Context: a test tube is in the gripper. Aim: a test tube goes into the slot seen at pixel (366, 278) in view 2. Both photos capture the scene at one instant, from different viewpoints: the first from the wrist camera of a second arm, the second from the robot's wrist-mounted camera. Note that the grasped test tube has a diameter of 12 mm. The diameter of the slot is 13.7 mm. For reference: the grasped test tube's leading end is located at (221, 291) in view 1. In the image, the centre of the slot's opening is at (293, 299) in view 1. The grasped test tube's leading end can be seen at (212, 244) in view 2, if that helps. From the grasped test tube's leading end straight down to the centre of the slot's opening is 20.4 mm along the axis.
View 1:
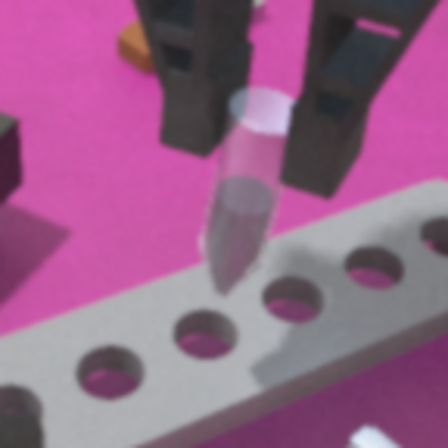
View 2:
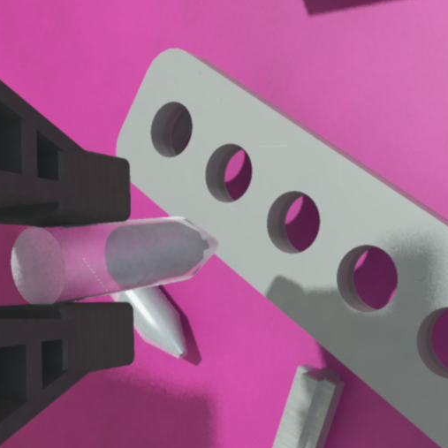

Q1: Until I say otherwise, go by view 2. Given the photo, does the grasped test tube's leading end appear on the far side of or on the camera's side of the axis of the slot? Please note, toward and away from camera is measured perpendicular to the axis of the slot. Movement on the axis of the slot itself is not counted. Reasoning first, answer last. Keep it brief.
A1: View 2: tip at (212, 244), slot at (366, 278)
View 1: tip at (221, 291), slot at (293, 299)
Let g be the gap along the axis, d the offset away from view 2's camera, and s the offset downward in view 2
s ≈ -6.6 mm
In view 2 it looks 30.0 mm out along the axis: 0.44 g + 0.9 d + 0.05 s = 30.0
In view 1 it looks -0.7 mm out along the axis: 0.7 g - 0.68 d - 0.22 s = -0.7
Solving: g = 20.1 mm, d = 23.9 mm
Final answer: far side

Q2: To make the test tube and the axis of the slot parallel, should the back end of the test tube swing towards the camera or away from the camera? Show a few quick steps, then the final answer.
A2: If it were straight, the test tube would be seen about 39° from end-on
It's seen about 37° from end-on
Its back end leans 39 - 37 = 2° towards the camera, so its tip points away from the camera
Final answer: away

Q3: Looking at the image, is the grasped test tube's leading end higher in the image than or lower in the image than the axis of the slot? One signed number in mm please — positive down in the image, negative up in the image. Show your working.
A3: Tip at (212, 244), slot at (366, 278)
Gap along the axis ≈ 20.4 mm
Pushed straight in, it lands at (269, 246)
Its miss has a component of 30.9 px up in the image
Scale that way ≈ 4.69 px/mm
Offset = 30.9 / 4.69 = 6.6 mm
Final answer: -6.6

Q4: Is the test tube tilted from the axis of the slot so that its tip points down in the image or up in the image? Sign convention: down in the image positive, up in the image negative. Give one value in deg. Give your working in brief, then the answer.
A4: Tip at (212, 244)
30 mm back along its center line: (103, 258)
If it were straight, that would be at (98, 239)
The difference has a component of 19.1 px down in the image
At about 6.1 px/mm, that's 19.1 / 6.1 = 3.1 mm
Its back end leans asin(3.1 / 30) = 6° that way, so its tip points up in the image
Final answer: -6

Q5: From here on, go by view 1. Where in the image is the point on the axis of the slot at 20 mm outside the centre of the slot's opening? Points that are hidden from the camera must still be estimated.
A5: (303, 229)

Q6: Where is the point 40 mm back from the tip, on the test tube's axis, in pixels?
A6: (262, 126)

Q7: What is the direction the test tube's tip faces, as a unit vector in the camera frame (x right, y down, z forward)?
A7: [-0.18, 0.78, 0.60]

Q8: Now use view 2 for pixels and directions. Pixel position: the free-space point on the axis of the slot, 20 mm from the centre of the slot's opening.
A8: (316, 280)

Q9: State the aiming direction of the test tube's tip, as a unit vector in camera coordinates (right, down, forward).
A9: [0.54, -0.11, 0.83]

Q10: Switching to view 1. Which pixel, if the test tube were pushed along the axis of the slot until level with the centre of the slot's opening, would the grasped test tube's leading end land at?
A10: (215, 364)
